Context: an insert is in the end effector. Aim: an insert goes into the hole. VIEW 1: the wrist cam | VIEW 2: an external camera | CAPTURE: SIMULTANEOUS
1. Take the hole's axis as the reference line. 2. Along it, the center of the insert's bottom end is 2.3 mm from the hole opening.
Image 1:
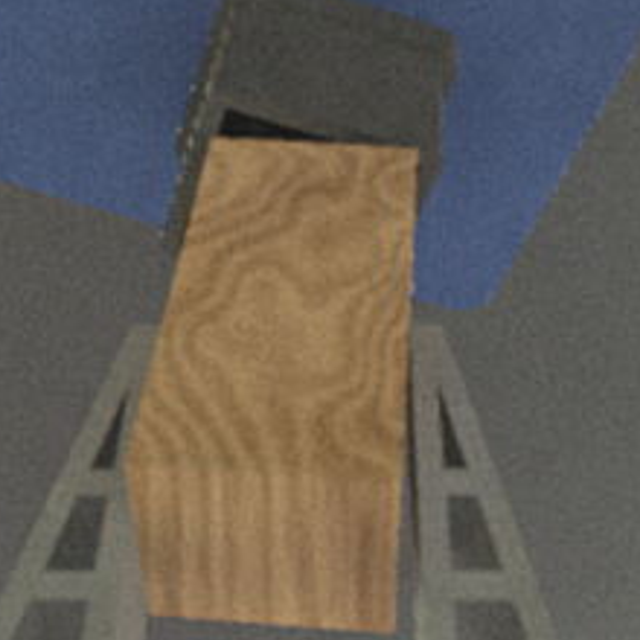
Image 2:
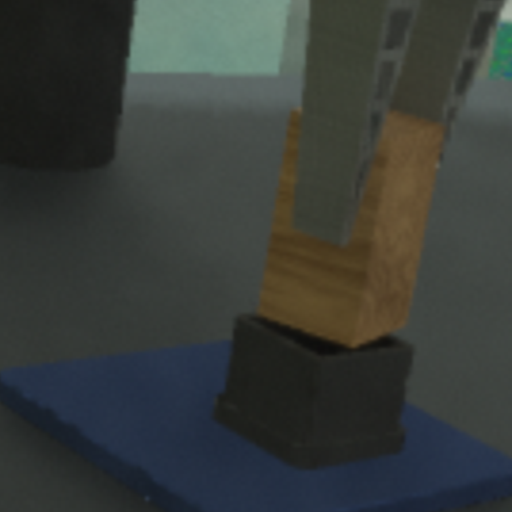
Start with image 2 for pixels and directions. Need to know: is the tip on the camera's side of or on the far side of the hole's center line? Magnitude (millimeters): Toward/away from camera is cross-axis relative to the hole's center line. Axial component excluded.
2.8 mm to the far side
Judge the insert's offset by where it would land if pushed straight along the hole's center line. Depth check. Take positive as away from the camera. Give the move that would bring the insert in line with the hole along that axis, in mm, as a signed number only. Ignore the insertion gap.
-2.8
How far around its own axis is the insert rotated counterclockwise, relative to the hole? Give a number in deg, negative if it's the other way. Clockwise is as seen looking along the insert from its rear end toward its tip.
18
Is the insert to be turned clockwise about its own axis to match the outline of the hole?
yes
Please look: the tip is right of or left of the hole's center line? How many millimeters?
1.2 mm right
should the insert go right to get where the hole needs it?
no
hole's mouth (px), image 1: (295, 207)
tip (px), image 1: (315, 219)
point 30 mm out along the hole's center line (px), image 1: (267, 379)
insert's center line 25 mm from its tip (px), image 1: (294, 361)
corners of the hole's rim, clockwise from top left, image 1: (225, 107), (421, 166), (358, 297), (178, 246)
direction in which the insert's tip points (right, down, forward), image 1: [0.08, -0.58, 0.81]
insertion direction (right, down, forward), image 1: [0.08, -0.58, 0.81]
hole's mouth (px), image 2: (325, 331)
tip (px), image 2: (332, 319)
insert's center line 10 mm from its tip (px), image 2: (339, 281)
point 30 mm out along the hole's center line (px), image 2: (346, 213)
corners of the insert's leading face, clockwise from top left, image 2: (257, 314), (313, 294), (406, 325), (352, 347)
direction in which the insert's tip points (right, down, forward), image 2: [-0.15, 0.89, 0.42]
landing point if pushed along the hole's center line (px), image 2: (330, 328)
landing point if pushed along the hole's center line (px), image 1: (317, 207)
